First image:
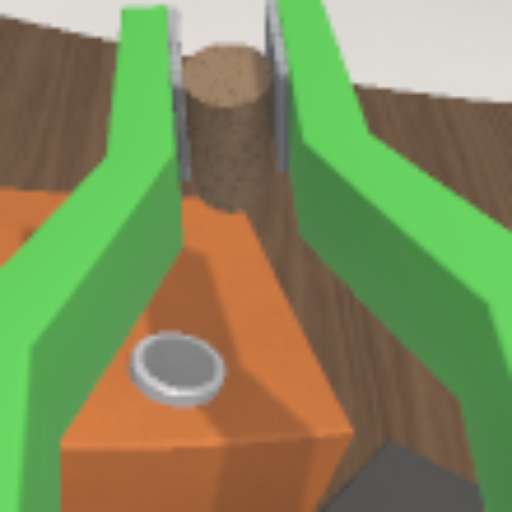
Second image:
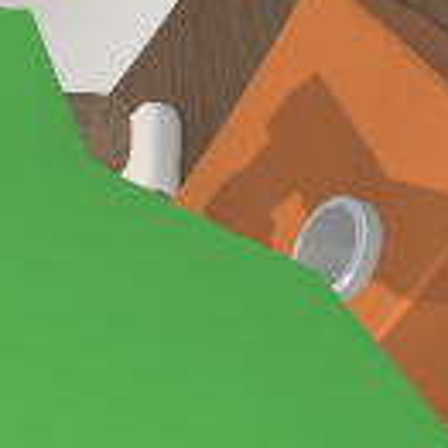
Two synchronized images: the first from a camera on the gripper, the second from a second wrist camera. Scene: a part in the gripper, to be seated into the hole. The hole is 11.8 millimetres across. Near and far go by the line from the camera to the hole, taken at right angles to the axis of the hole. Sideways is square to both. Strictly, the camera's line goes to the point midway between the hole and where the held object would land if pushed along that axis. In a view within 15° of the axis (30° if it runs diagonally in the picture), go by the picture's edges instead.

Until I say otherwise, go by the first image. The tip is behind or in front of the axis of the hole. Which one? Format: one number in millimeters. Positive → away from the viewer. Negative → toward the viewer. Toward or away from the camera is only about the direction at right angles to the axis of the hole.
7.7

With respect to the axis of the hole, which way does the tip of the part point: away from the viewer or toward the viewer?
away

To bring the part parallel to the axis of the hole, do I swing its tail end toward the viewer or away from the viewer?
away

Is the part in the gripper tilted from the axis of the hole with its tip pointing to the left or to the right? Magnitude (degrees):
right, 12°
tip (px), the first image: (232, 187)
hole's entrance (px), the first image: (179, 362)
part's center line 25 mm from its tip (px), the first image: (227, 74)
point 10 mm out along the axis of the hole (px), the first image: (194, 320)
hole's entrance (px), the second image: (325, 248)
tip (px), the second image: (116, 134)
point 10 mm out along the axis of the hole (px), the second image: (264, 232)
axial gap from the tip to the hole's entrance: 31.7 mm
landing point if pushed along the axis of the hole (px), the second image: (318, 202)
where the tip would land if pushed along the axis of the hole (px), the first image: (184, 331)
